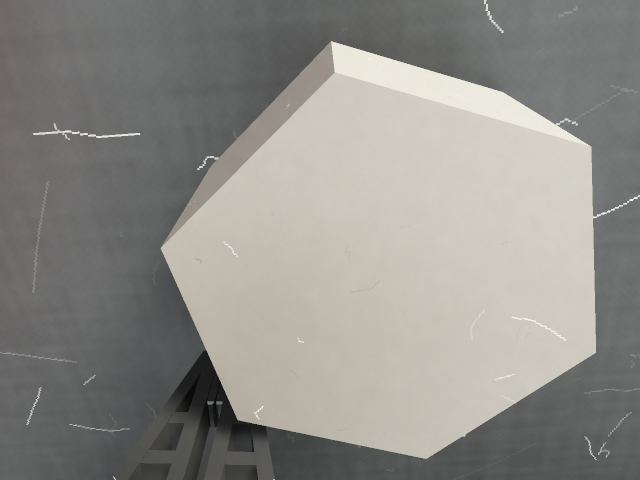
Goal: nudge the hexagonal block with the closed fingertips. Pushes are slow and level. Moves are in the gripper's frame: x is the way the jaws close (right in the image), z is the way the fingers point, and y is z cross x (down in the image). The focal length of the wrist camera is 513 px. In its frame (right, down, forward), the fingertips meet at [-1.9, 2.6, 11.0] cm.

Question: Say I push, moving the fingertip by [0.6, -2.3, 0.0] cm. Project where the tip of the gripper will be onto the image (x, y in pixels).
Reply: [251, 271]

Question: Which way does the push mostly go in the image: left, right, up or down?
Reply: up

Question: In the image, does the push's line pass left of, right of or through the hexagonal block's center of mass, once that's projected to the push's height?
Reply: Left of it

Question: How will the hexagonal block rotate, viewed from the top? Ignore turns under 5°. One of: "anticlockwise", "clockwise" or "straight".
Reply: clockwise
